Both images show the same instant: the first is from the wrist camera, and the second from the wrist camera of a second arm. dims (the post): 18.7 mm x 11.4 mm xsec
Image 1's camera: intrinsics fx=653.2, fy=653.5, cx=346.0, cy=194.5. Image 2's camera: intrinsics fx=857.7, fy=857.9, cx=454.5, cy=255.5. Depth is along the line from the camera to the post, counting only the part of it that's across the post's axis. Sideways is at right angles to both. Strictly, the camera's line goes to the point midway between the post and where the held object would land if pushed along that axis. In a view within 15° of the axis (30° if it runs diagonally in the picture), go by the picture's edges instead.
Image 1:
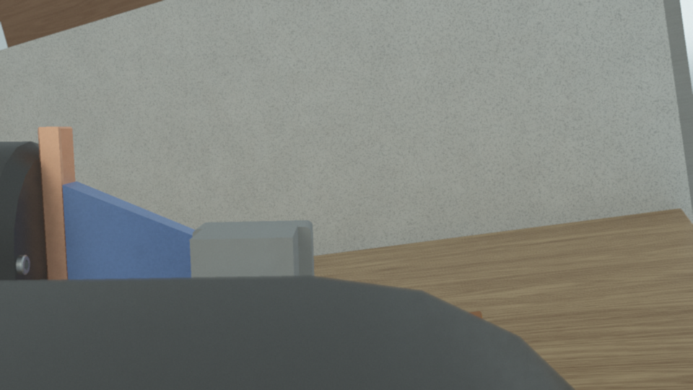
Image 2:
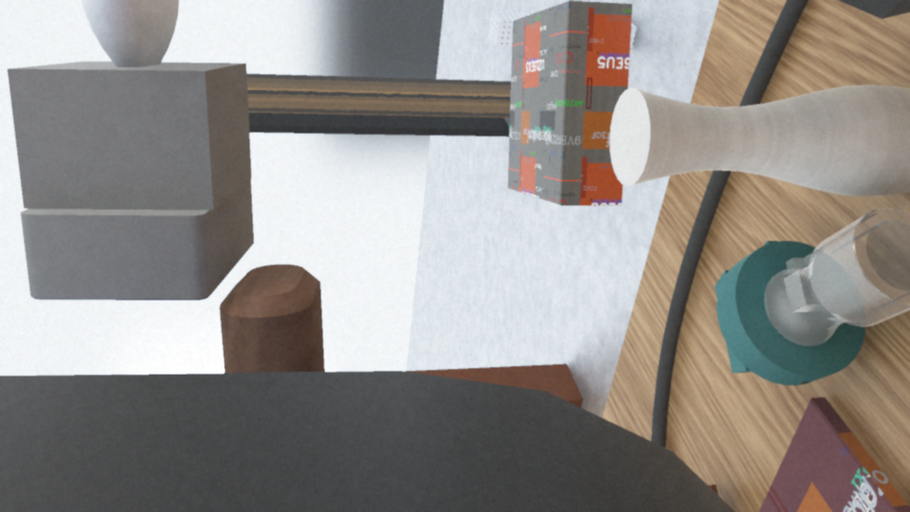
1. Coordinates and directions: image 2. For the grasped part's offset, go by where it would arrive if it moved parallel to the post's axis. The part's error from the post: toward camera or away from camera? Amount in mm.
Away from camera, 8.6 mm.
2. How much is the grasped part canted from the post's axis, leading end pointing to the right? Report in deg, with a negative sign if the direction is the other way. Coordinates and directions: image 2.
-1
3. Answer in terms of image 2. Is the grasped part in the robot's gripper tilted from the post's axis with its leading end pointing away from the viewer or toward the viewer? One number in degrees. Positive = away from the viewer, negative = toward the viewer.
0
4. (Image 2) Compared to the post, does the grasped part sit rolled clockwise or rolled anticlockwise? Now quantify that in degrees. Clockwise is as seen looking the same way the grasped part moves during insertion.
0°
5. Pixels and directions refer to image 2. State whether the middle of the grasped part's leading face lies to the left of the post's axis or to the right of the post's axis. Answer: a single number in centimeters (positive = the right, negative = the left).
-1.44
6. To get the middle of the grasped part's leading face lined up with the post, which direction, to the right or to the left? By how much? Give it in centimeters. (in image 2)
1.44 cm right
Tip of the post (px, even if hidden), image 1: (243, 323)
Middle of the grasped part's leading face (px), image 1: (258, 261)
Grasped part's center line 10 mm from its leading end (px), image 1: (253, 271)
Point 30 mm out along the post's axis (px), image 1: (222, 365)
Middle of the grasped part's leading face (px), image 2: (155, 268)
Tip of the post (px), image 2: (271, 279)
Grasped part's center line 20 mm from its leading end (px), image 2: (142, 115)
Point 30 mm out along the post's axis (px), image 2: (256, 36)
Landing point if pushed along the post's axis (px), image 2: (155, 270)
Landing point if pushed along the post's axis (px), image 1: (258, 261)
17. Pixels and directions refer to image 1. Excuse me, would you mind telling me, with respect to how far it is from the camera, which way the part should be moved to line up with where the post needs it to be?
Farther from the camera
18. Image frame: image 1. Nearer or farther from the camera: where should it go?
farther
